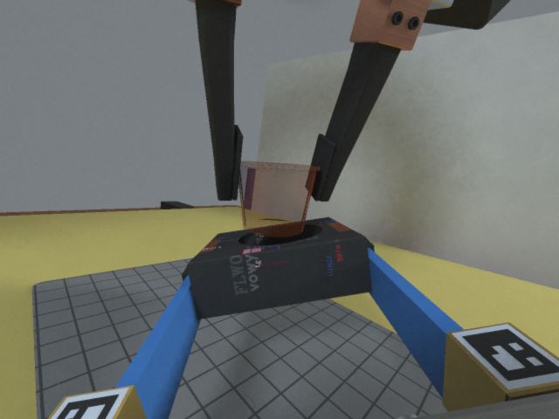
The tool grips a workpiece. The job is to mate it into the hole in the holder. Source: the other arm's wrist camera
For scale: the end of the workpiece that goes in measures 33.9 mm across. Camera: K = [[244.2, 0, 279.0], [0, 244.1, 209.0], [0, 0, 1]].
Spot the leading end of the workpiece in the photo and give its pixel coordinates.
(273, 227)
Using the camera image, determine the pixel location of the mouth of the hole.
(280, 233)
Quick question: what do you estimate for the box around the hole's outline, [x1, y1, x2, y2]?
[238, 224, 322, 245]
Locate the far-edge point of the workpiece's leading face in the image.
(273, 220)
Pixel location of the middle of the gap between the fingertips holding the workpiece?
(274, 193)
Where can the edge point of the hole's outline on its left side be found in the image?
(238, 239)
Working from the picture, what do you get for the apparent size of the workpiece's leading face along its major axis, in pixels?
60
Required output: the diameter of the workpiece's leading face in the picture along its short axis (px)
17
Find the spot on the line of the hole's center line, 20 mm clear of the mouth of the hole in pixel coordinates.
(275, 198)
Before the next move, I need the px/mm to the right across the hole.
1.8
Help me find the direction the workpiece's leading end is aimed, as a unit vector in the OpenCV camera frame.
[-0.06, 0.98, 0.21]
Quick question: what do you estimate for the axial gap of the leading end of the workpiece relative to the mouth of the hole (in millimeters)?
3.9
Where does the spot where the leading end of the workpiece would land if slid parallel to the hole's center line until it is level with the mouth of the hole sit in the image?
(274, 234)
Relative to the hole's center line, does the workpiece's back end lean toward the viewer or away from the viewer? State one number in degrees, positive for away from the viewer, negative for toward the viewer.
-6.2
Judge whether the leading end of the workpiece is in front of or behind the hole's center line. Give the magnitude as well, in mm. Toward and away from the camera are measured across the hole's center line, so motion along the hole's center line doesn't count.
Hard to tell from this view: probably between 3.0 mm in front and 9.0 mm behind. A closer look or another angle would help.
